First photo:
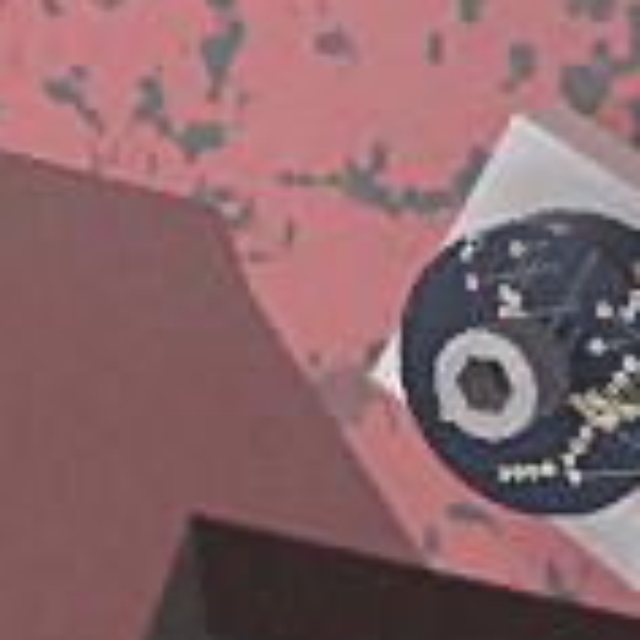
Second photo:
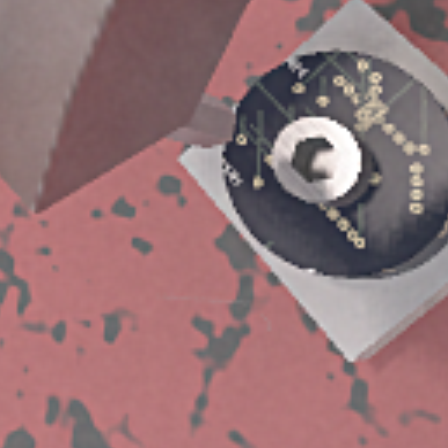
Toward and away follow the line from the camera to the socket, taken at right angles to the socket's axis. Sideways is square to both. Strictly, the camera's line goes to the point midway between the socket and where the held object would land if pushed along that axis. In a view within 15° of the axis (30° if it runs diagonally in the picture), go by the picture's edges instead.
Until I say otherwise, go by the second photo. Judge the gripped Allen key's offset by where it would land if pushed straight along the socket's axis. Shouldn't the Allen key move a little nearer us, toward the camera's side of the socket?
Yes

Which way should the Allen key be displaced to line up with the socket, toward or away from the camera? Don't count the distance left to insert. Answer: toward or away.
toward

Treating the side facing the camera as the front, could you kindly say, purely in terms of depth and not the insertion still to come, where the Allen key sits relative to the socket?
Behind it
